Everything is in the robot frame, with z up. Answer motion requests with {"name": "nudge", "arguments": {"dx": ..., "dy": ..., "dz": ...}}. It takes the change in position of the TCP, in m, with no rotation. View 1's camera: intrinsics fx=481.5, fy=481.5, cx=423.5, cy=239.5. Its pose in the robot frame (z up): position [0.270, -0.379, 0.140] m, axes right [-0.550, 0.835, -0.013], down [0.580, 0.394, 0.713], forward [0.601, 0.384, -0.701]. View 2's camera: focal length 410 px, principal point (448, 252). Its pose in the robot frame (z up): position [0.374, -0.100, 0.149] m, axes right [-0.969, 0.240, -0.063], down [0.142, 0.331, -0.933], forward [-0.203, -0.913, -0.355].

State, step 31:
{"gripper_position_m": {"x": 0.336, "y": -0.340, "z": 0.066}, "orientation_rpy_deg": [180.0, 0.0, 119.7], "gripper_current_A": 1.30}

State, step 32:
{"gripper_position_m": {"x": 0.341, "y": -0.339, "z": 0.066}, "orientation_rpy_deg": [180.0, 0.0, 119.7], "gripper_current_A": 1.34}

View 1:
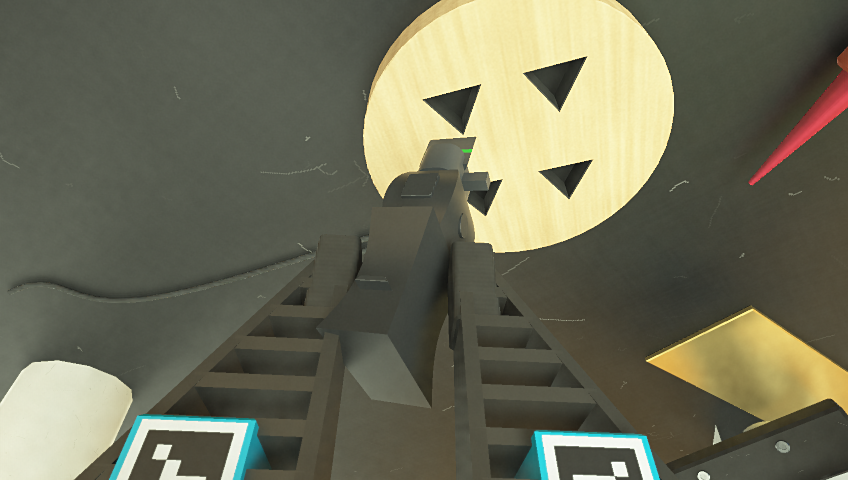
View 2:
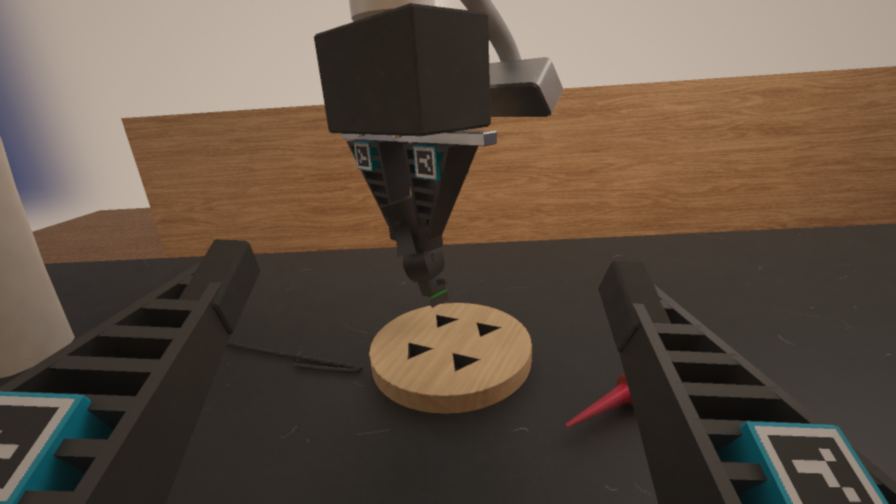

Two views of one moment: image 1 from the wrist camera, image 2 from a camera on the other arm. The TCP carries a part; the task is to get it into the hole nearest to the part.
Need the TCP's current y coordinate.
-0.339 m

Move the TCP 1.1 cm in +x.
{"name": "nudge", "arguments": {"dx": 0.011, "dy": 0.000, "dz": 0.000}}
